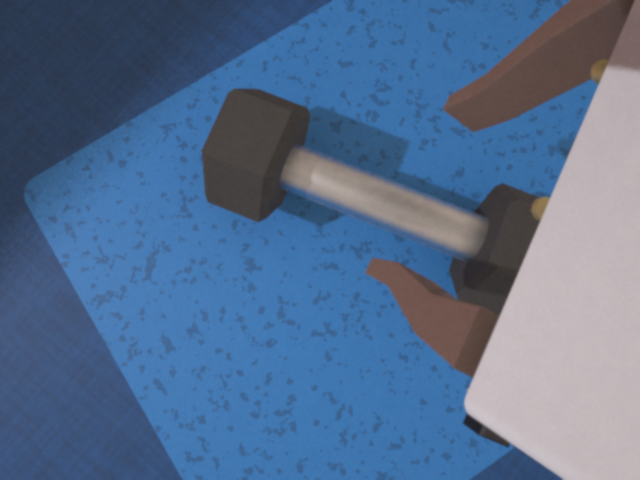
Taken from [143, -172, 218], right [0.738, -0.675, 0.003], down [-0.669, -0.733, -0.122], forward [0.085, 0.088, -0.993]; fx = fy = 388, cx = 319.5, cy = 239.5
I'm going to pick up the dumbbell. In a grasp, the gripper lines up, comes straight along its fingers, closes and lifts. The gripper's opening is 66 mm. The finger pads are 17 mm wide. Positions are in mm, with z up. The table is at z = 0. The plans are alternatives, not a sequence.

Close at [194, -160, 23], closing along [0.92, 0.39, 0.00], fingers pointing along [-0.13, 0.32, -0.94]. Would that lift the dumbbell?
Yes

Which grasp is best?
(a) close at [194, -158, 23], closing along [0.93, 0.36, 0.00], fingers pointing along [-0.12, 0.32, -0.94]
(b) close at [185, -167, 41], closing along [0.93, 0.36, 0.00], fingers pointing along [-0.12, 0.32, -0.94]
(a)

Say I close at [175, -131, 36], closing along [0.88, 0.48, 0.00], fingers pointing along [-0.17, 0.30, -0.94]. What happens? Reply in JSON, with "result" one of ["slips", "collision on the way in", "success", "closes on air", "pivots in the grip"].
{"result": "slips"}

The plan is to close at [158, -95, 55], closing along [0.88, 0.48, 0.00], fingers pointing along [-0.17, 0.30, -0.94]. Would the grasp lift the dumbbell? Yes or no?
No

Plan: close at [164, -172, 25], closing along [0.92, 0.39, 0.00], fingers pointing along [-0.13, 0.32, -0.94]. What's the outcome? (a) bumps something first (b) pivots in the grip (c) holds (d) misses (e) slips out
a

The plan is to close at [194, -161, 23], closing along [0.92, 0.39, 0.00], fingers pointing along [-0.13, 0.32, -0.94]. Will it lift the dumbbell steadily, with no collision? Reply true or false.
true

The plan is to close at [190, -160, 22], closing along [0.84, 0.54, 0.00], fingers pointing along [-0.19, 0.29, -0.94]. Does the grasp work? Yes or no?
Yes

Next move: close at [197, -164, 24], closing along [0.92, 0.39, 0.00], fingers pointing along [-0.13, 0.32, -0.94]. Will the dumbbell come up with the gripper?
Yes

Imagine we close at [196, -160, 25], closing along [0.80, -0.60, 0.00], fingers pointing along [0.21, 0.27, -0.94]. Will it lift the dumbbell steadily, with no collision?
No
